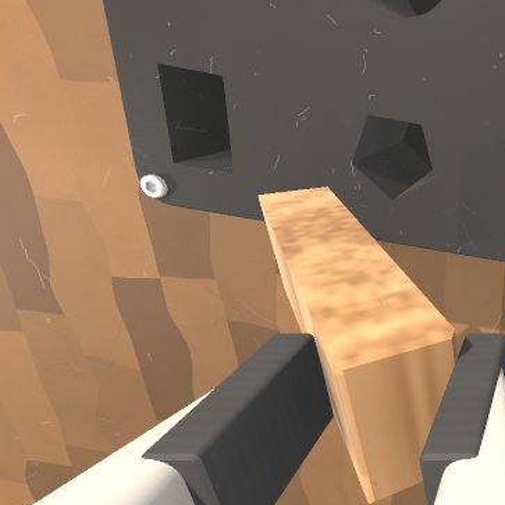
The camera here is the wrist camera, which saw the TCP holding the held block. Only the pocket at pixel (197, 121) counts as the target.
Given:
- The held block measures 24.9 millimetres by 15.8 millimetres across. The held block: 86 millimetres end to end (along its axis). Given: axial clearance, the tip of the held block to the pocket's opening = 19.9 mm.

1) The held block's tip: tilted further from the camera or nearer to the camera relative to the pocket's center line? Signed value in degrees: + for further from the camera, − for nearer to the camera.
31

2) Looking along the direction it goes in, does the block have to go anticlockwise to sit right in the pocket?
No

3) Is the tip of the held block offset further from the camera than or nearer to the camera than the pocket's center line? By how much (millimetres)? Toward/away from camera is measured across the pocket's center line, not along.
Nearer, 23.0 mm

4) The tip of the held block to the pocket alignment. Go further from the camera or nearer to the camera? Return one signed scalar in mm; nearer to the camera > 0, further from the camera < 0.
-23.0

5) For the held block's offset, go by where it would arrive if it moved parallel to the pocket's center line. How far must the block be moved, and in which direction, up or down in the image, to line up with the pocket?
35.0 mm up

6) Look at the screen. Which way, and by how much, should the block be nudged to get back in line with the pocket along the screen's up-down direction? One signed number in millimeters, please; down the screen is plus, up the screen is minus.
-35.0 mm

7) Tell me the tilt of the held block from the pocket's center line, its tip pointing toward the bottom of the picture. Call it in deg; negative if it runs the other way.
-12
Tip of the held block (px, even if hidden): (305, 237)
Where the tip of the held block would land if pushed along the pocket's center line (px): (335, 217)
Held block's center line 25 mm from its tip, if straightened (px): (252, 271)
